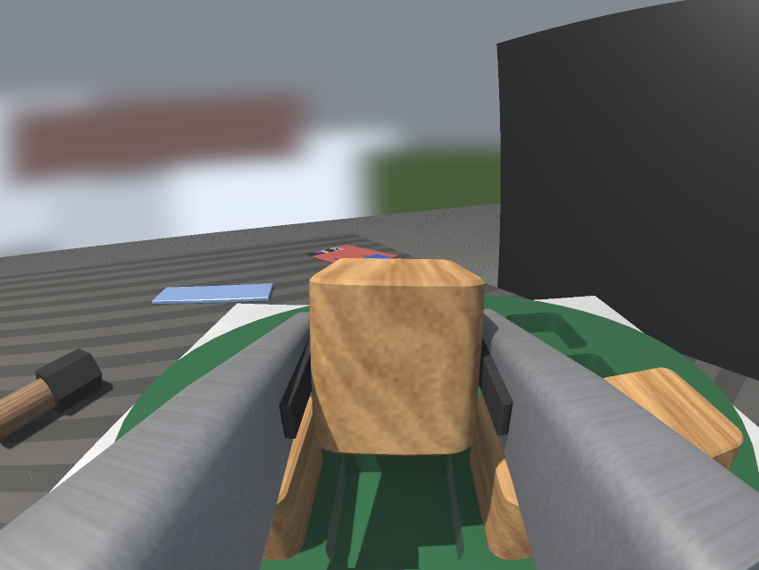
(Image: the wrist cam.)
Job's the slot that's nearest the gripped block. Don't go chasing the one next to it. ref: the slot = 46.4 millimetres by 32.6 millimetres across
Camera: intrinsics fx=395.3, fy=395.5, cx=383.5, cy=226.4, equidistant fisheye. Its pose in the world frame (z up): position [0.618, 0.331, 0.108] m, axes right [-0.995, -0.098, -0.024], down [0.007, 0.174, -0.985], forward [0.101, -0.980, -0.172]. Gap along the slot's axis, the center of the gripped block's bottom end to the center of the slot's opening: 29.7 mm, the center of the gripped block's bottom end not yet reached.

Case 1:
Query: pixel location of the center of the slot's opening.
(395, 499)
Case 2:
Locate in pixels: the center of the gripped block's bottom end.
(393, 406)
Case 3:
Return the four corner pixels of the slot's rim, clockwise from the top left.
(344, 444), (448, 443), (467, 566), (322, 566)
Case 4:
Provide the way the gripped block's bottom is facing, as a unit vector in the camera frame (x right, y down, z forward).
[-0.02, 1.00, 0.00]
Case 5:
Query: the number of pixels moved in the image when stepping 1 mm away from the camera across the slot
2.6
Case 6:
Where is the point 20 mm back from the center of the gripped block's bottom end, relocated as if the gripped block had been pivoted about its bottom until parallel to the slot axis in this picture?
(391, 331)
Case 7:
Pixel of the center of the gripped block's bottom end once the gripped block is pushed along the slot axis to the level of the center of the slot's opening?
(394, 488)
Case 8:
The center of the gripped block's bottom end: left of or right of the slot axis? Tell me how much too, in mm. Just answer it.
0.2 mm left
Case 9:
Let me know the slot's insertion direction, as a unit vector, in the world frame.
[0.00, 0.00, -1.00]
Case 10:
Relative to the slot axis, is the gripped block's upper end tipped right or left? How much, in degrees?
2 deg right
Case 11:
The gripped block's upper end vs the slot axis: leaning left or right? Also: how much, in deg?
2 deg right
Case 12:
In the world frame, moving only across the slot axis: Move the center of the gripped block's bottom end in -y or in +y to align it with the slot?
+y
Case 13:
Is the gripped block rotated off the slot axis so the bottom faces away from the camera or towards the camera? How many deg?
10 deg towards
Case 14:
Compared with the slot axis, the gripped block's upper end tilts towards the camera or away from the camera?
Away
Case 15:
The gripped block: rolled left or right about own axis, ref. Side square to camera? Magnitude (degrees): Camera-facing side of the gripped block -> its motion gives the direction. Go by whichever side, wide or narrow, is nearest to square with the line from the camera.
1 deg right
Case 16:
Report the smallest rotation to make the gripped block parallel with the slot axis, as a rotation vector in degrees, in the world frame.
[-10, 1, 0]
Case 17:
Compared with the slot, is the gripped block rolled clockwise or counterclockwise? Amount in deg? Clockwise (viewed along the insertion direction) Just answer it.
1 deg counterclockwise
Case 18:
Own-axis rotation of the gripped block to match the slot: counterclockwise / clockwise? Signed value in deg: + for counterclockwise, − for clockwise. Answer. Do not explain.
-1
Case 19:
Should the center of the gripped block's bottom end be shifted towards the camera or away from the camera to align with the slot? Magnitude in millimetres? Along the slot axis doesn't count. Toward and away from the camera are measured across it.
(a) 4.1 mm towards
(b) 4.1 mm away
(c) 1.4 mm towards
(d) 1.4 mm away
a
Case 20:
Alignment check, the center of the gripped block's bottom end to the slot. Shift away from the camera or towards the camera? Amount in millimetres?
4.1 mm towards
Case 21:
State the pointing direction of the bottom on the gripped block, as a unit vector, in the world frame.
[0.02, 0.17, -0.98]
